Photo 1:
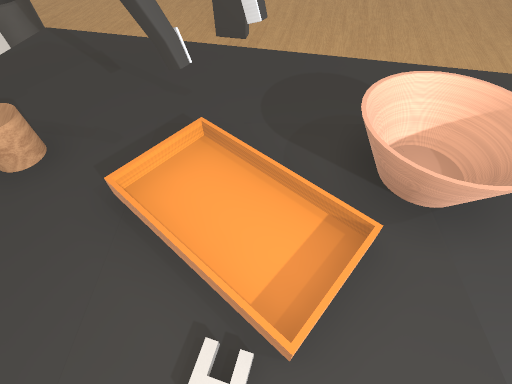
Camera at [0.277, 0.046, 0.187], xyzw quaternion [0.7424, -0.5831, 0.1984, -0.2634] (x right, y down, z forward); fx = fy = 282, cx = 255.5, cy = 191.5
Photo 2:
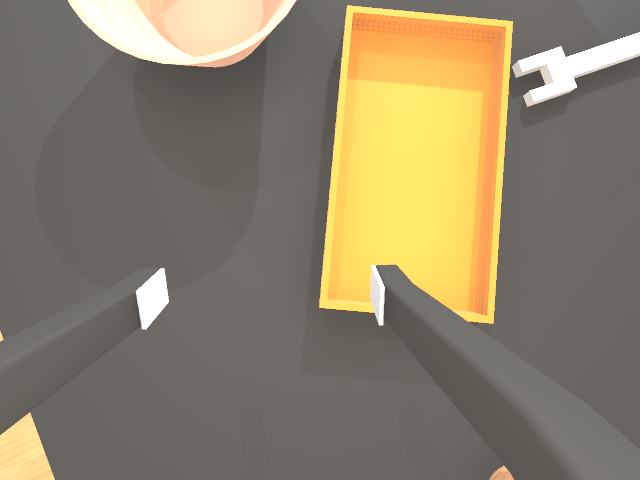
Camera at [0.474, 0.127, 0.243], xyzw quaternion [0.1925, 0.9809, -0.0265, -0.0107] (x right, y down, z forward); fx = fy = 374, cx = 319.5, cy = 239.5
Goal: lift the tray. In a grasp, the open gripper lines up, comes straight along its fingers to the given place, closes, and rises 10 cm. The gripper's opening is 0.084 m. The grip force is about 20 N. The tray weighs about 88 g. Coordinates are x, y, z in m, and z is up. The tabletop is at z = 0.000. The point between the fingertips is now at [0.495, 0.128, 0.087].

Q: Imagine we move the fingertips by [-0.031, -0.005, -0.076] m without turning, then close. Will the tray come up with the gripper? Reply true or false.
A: true

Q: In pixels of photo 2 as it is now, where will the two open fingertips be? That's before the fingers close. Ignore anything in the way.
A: [259, 251] and [395, 249]
